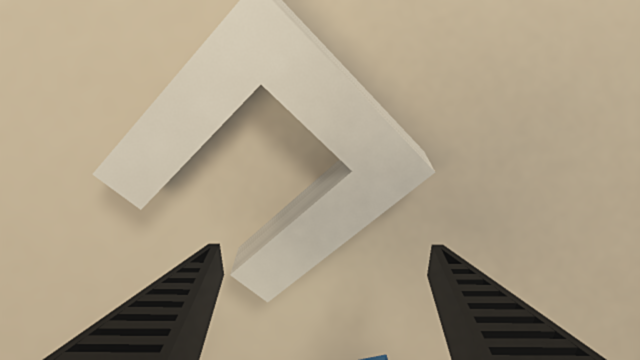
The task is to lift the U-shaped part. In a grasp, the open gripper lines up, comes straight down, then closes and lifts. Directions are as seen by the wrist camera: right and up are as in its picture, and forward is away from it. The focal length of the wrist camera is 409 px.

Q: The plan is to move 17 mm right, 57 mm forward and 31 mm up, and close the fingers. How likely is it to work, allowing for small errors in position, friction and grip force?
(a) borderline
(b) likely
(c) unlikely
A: b

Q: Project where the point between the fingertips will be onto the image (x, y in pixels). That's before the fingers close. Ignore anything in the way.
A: [357, 179]

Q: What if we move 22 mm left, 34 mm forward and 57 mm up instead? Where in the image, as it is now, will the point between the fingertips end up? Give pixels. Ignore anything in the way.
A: [278, 123]

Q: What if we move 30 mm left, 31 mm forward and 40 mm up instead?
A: [258, 159]

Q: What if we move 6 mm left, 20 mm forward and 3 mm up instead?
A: [311, 242]

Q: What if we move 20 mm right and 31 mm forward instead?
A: [368, 246]

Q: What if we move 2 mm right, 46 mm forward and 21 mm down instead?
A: [328, 283]

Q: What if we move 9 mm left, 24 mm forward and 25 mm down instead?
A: [303, 306]

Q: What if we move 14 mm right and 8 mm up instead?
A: [362, 239]

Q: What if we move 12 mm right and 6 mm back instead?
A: [357, 263]
